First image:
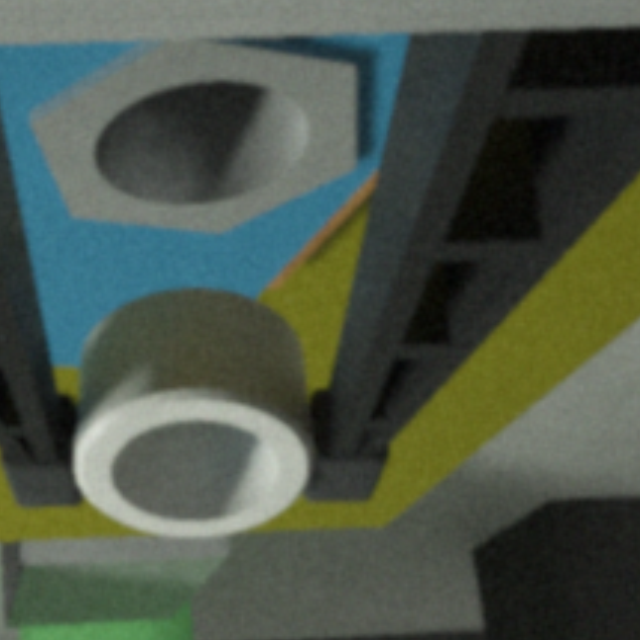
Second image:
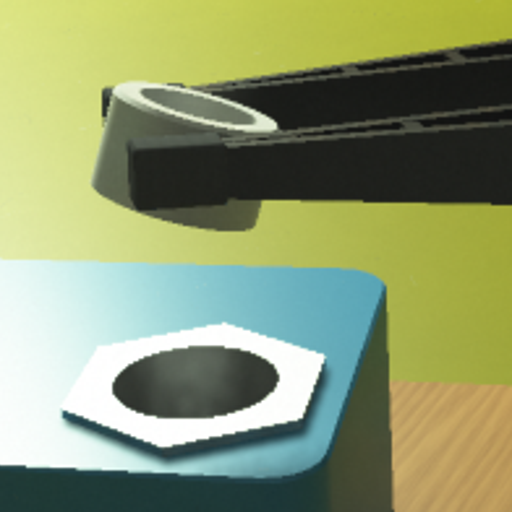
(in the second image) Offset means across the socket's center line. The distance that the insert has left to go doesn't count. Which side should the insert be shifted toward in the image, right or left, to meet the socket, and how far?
Right, 1.3 mm
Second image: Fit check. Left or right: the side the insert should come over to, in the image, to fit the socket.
Right
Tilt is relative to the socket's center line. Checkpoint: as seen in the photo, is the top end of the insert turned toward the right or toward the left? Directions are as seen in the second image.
right
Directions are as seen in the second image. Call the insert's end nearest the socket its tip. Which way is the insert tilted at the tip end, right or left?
Left
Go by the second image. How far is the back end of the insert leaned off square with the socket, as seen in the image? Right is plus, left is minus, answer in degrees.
18.5°
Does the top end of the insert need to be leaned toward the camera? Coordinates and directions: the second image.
Yes
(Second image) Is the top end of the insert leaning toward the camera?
No
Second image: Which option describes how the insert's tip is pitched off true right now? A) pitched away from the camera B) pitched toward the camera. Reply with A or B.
B
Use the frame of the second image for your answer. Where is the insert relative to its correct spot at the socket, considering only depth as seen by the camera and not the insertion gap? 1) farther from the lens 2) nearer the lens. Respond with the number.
1
